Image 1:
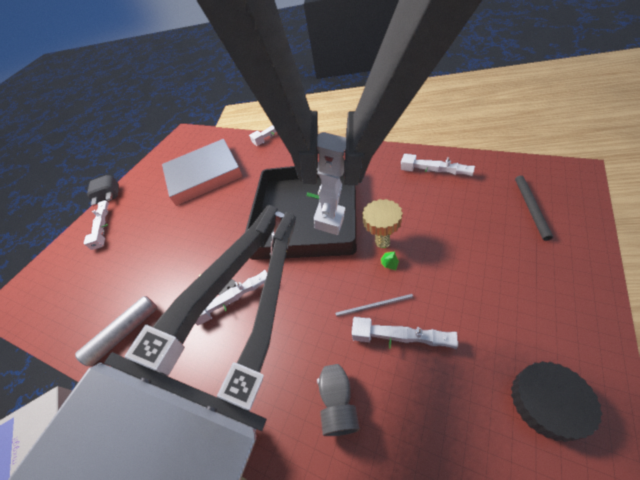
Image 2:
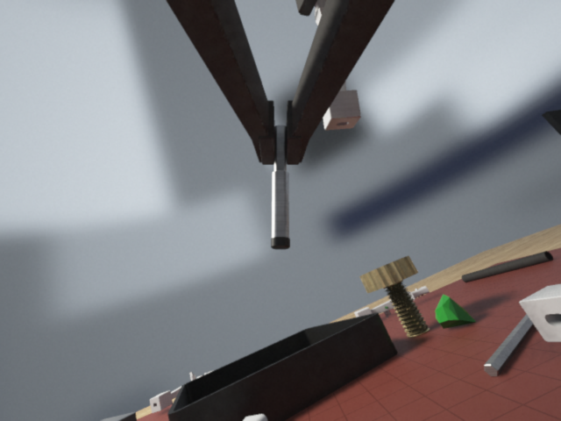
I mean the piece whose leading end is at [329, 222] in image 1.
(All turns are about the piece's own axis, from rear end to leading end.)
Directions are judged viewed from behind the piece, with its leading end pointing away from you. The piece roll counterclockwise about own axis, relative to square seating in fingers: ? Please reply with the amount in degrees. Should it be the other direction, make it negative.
-16

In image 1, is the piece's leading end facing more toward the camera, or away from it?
Away

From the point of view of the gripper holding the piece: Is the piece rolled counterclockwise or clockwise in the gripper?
Clockwise
